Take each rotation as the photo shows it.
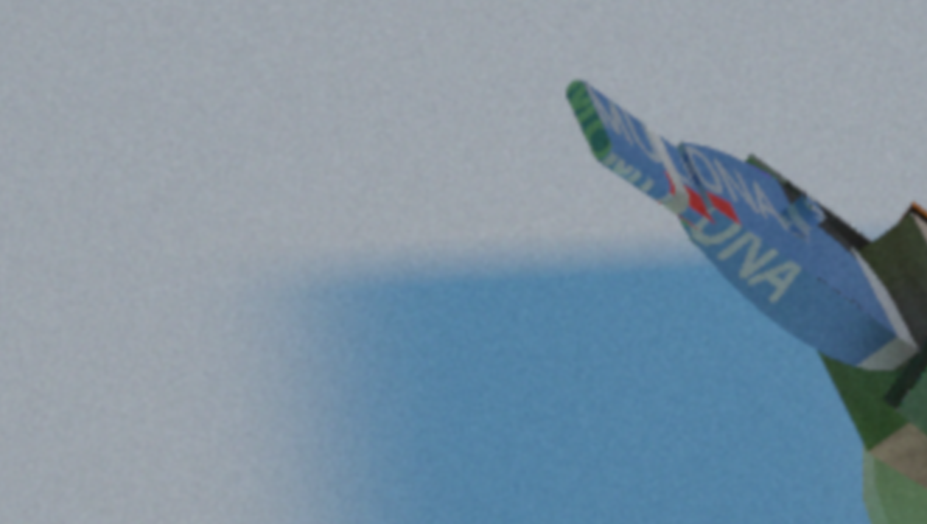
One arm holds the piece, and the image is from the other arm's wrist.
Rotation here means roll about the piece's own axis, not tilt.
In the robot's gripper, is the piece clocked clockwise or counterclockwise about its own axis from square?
clockwise

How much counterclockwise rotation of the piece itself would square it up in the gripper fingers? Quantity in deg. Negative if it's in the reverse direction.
20
